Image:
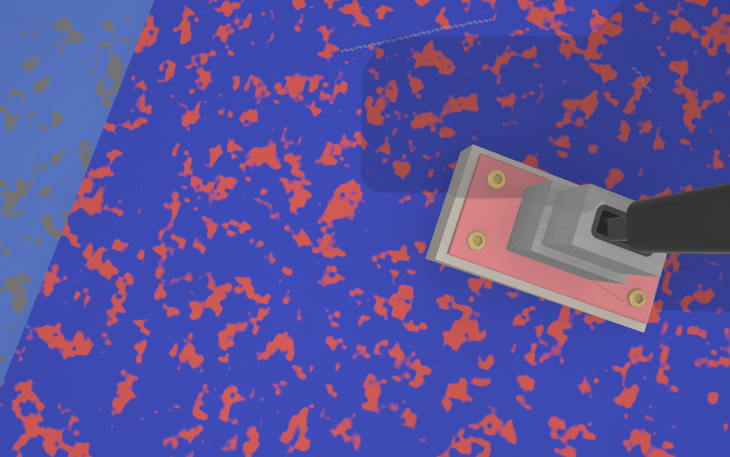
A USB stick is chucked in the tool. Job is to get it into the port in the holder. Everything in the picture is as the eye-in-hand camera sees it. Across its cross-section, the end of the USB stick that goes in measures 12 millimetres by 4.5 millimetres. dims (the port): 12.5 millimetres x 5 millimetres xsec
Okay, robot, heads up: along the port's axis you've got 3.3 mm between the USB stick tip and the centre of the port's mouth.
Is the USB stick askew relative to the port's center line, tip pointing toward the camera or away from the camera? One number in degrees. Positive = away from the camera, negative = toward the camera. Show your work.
Tip at (636, 230)
20 mm back along its center line: (706, 224)
If it were straight, that would be at (719, 226)
The difference has a component of 12.2 px toward the camera
At about 5.5 px/mm, that's 12.2 / 5.5 = 2.2 mm
Its tail end leans asin(2.2 / 20) = 6° that way, so its tip points away from the camera
=> +6
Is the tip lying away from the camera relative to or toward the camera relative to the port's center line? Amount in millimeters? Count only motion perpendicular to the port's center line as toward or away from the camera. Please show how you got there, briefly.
Tip at (636, 230), port at (625, 230)
Gap along the axis ≈ 3.3 mm
Pushed straight in, it lands at (625, 230)
Its miss has a component of 0.1 px toward the camera
Scale that way ≈ 4.38 px/mm
Offset = 0.1 / 4.38 = 0.0 mm
=> 0.0 mm
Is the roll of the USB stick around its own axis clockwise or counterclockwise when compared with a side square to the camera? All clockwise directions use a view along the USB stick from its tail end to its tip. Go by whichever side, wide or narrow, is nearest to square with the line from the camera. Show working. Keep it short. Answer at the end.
Across its tip, its midline runs from (636, 219) to (636, 241)
Square to the camera, that would run from (634, 219) to (637, 241)
So it's rolled about 6° clockwise
=> clockwise
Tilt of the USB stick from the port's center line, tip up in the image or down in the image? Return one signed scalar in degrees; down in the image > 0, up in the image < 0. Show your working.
Tip at (636, 230)
20 mm back along its center line: (706, 224)
If it were straight, that would be at (719, 226)
The difference has a component of 2.4 px up in the image
At about 6.15 px/mm, that's 2.4 / 6.15 = 0.4 mm
Its tail end leans asin(0.4 / 20) = 1° that way, so its tip points down in the image
=> +1
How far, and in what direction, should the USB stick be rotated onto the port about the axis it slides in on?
18 degrees clockwise
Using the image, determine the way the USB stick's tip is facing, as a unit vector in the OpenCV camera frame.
[-0.02, 0.05, 1.00]
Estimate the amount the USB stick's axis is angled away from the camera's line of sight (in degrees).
30°
